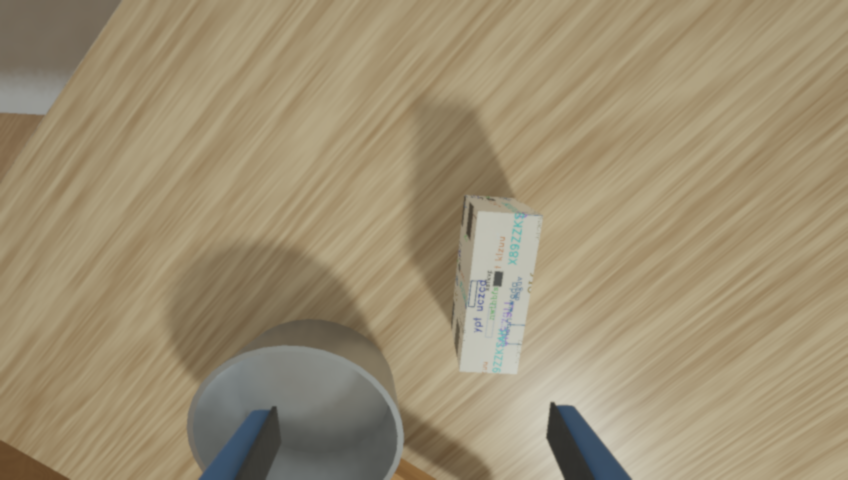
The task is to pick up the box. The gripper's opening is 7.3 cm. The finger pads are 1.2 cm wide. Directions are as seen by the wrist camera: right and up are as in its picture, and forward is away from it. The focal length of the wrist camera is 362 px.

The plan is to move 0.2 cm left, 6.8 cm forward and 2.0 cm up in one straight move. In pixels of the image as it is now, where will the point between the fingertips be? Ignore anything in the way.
[414, 304]

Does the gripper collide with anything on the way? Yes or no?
No

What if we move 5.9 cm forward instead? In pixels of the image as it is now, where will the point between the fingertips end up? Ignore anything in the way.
[418, 353]

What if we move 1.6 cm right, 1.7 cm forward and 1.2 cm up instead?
[465, 359]

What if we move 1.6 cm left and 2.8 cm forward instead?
[369, 381]

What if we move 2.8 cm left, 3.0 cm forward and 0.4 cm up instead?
[337, 366]
